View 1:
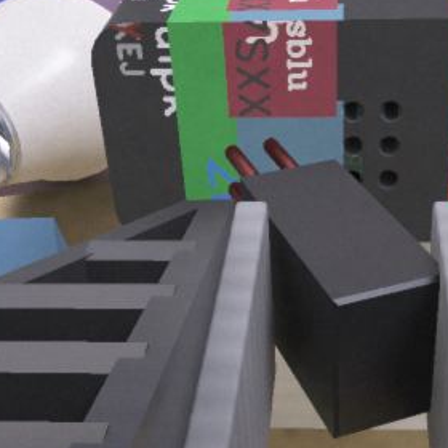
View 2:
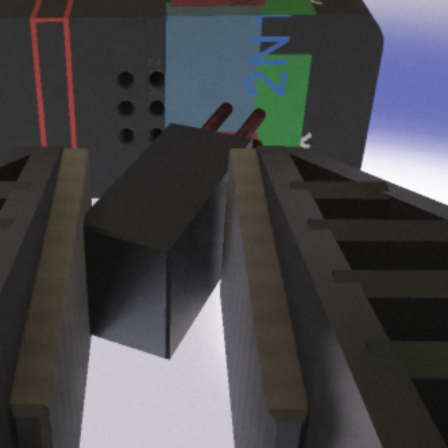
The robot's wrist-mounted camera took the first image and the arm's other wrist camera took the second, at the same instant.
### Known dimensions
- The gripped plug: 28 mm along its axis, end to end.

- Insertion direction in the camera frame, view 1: [0.06, -0.59, 0.80]
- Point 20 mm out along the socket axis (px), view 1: [374, 255]
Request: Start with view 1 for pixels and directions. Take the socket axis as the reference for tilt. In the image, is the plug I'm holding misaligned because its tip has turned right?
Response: No
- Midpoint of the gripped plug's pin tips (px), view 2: [240, 141]
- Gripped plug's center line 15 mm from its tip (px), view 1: [316, 265]
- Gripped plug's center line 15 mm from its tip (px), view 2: [186, 213]
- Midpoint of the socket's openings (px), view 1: [370, 146]
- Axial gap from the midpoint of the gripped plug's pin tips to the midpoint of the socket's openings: 8.1 mm
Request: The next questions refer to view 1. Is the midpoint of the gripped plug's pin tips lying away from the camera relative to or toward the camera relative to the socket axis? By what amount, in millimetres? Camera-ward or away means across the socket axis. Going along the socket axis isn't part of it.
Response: 0.8 mm away
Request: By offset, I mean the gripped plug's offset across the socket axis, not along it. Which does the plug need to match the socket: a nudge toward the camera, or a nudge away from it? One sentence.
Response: It needs a nudge toward the camera.
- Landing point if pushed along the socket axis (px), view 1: [261, 146]
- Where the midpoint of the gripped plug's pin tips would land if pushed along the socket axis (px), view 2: [234, 108]
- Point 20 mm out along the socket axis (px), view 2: [137, 201]
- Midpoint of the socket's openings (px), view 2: [141, 108]
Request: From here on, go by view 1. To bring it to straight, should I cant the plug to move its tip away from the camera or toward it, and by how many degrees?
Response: Tip toward the camera, 3°
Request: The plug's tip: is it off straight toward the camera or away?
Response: Away, by 3°.
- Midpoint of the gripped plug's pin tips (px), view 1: [253, 185]
